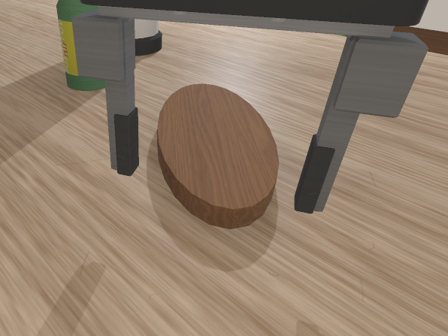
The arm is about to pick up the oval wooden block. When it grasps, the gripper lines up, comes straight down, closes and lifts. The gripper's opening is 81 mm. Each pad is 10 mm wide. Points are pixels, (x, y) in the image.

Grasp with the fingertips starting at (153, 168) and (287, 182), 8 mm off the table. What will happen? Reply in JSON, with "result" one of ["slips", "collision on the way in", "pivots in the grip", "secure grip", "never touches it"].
{"result": "secure grip"}
